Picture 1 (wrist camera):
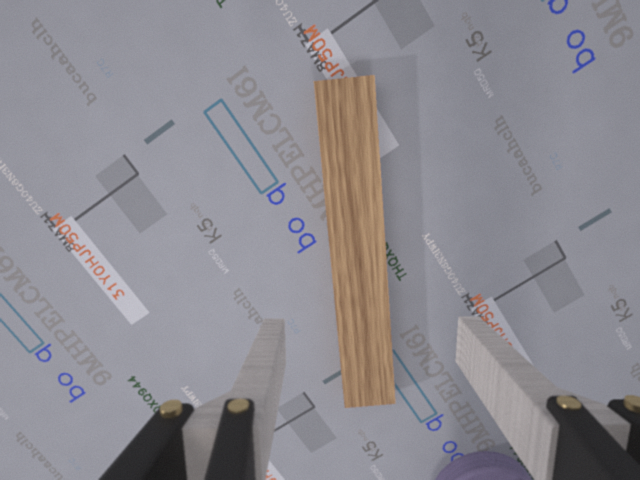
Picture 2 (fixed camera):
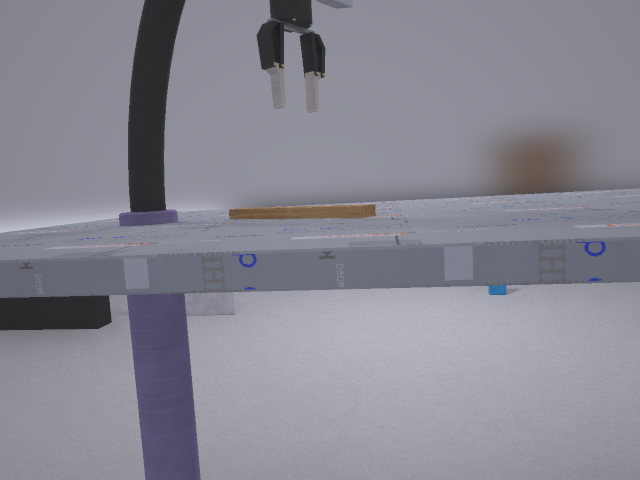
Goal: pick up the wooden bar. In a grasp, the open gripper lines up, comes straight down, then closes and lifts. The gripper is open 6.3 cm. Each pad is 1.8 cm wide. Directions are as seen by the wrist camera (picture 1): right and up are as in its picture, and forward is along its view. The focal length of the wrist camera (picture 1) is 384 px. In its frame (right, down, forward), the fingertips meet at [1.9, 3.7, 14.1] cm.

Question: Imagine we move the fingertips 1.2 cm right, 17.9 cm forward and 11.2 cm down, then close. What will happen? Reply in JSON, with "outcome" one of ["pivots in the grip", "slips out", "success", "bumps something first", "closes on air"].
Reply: {"outcome": "closes on air"}

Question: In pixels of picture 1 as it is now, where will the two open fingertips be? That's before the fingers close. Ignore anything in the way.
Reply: [318, 418] and [394, 417]

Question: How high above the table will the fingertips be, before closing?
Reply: 0.6 cm

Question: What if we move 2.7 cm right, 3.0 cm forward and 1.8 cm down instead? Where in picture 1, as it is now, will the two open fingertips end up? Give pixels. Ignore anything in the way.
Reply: [351, 363] and [492, 362]

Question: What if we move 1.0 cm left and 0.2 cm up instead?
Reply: [258, 336] and [430, 334]
